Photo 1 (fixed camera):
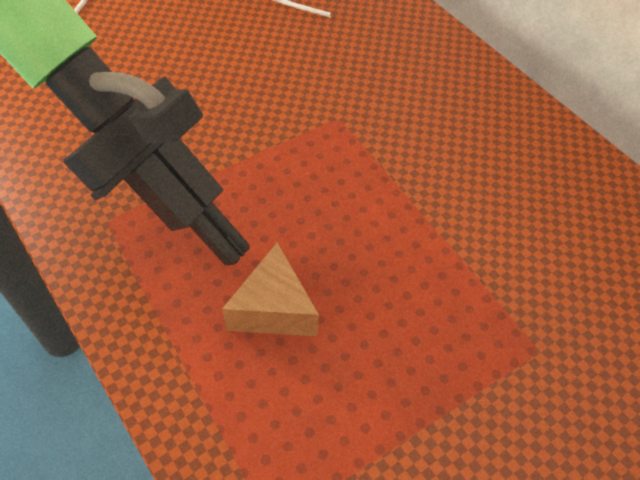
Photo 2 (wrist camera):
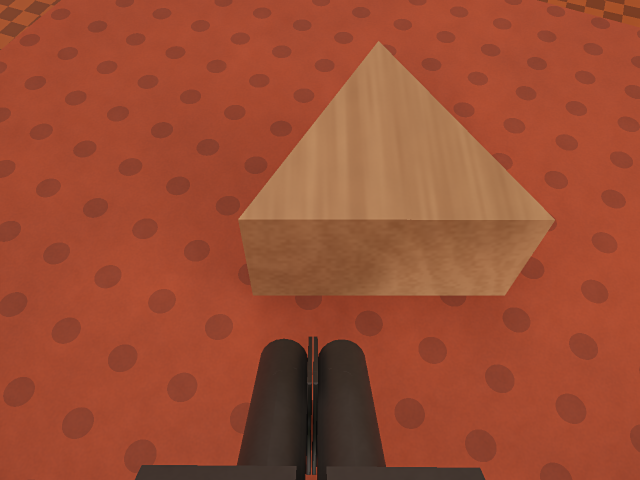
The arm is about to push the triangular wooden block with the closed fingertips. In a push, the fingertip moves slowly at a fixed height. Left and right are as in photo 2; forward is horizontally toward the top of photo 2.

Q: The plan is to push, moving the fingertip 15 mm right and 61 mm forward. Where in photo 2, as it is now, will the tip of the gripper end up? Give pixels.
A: [361, 181]

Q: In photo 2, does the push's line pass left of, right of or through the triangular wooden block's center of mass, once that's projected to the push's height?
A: Left of it

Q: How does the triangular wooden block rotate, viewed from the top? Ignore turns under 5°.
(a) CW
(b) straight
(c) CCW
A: a

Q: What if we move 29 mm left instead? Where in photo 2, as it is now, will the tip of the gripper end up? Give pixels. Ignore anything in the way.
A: [194, 376]

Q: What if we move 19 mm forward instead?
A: [313, 306]
